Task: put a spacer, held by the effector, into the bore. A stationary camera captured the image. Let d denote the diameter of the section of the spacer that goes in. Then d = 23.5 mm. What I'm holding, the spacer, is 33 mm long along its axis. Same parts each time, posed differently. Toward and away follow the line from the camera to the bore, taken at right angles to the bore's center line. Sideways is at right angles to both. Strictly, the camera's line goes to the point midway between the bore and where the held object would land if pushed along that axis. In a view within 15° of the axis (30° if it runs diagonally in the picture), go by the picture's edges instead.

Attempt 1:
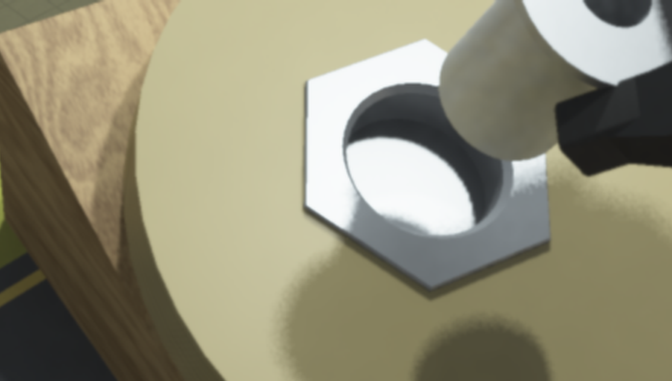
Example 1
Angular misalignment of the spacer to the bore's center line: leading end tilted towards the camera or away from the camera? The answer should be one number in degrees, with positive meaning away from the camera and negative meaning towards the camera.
1
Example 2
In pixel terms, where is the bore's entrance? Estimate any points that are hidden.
[428, 158]

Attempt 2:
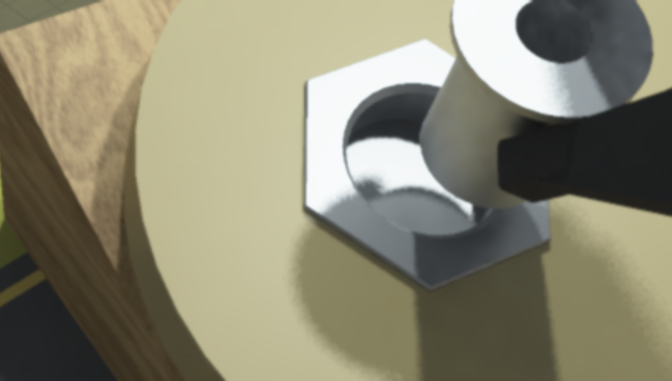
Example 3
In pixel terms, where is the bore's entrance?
[428, 158]

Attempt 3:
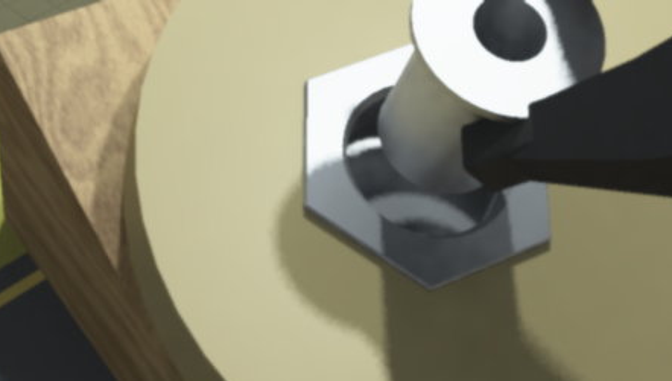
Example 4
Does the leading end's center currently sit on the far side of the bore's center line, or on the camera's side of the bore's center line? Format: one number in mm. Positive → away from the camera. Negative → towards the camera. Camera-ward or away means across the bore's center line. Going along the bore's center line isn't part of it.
4.3
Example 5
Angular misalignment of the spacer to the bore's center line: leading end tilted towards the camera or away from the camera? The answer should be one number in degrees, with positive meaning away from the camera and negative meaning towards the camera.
2
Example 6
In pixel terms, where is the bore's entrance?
[428, 158]

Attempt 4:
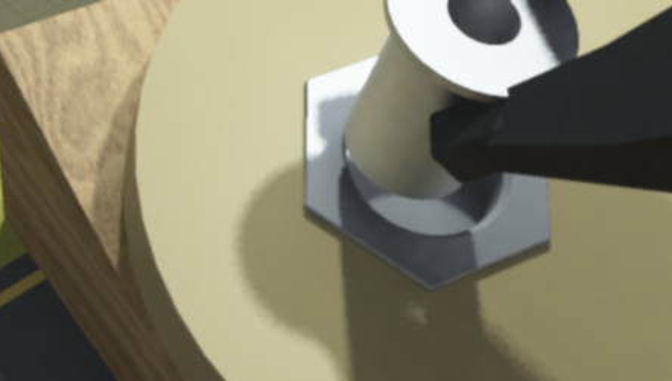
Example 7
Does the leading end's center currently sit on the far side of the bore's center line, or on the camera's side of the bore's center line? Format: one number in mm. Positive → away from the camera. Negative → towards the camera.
-3.1
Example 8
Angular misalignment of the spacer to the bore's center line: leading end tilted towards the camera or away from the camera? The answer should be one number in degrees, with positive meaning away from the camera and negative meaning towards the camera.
-6
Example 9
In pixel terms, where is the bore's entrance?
[428, 158]

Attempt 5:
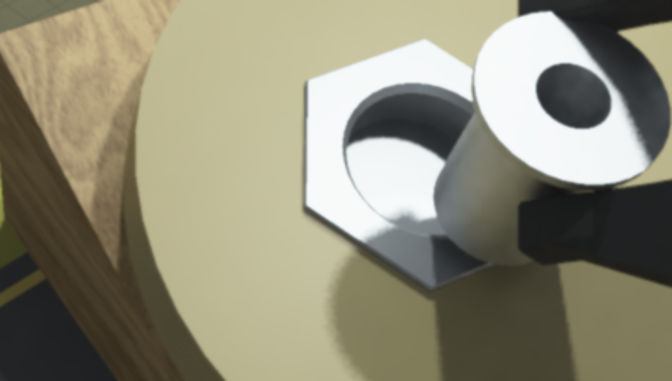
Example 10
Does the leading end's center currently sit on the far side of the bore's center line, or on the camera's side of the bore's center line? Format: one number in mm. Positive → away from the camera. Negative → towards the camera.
-2.2
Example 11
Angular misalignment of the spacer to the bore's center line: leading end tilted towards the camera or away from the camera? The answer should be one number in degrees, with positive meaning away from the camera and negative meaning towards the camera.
-1
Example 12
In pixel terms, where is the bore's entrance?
[428, 158]

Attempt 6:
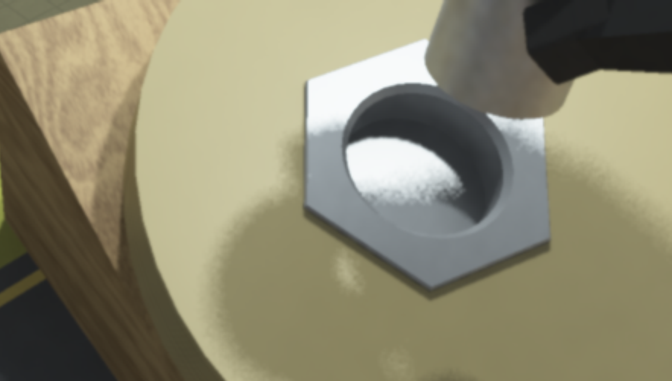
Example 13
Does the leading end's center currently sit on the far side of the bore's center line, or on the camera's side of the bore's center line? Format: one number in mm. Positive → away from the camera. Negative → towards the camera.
-2.0
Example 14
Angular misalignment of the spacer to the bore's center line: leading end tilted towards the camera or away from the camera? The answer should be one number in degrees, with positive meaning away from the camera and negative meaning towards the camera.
-19
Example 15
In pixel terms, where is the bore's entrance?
[428, 158]

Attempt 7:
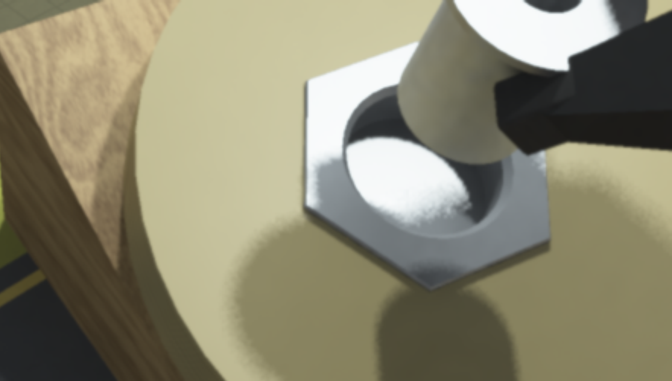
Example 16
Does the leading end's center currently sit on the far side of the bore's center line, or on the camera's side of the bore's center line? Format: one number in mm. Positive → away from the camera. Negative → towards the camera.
0.0
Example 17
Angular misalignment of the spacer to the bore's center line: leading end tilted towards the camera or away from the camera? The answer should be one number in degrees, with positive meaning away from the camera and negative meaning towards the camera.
0
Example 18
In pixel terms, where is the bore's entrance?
[428, 158]

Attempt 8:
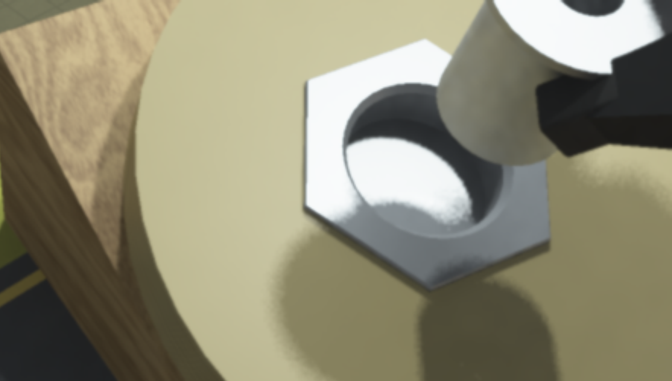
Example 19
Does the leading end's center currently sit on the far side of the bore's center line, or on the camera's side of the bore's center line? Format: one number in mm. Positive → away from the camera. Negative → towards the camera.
4.4
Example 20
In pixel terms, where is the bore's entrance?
[428, 158]
